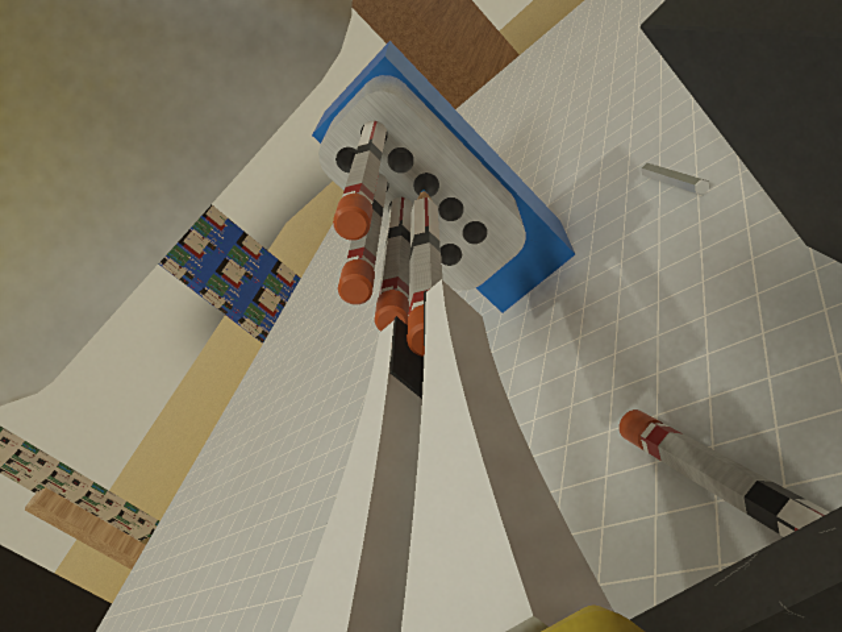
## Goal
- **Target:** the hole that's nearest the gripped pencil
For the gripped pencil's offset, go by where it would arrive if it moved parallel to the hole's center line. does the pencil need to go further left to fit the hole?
no

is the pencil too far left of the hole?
yes

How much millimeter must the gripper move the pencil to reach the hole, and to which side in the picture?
1.0 mm to the right

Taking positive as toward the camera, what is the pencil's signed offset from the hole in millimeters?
-2.1 mm

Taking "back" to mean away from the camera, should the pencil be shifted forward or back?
forward
